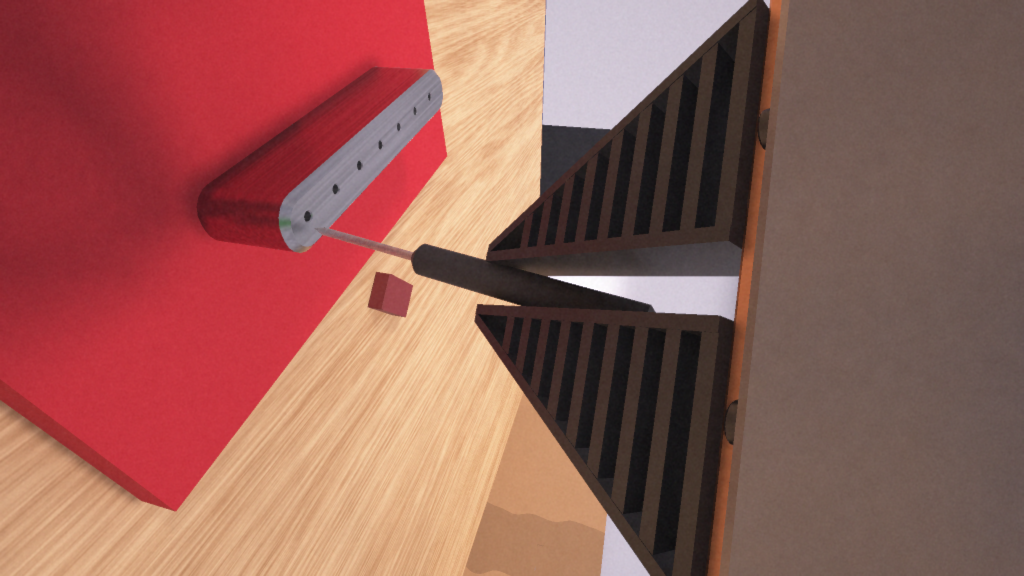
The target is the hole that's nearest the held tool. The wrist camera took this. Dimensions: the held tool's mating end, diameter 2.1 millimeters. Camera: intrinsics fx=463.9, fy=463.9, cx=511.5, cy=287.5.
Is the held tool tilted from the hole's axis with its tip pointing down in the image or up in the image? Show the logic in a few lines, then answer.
Tip at (314, 228)
50 mm back along its center line: (475, 274)
If it were straight, that would be at (492, 252)
The difference has a component of 23.1 px down in the image
At about 4.19 px/mm, that's 23.1 / 4.19 = 5.5 mm
Its rear end leans asin(5.5 / 50) = 6° that way, so its tip points up in the image
=> Up

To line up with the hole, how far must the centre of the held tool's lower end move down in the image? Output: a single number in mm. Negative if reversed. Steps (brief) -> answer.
Tip at (314, 228), hole at (308, 216)
Gap along the axis ≈ 1.4 mm
Pushed straight in, it lands at (310, 228)
Its miss has a component of 11.1 px down in the image
Scale that way ≈ 3.73 px/mm
Offset = 11.1 / 3.73 = 3.0 mm
=> -3.0

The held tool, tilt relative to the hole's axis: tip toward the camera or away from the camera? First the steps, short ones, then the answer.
If it were straight, the held tool would be seen about 54° from end-on
It's seen about 45° from end-on
Its rear end leans 54 - 45 = 9° toward the camera, so its tip points away from the camera
=> Away
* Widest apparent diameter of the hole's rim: 11 px
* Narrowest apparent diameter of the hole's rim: 7 px
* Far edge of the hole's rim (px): (311, 217)
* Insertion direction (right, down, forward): [-0.97, -0.14, 0.22]
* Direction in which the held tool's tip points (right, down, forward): [-0.90, -0.26, 0.36]
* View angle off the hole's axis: 53 degrees
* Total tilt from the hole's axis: 11 degrees
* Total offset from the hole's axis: 3.2 mm
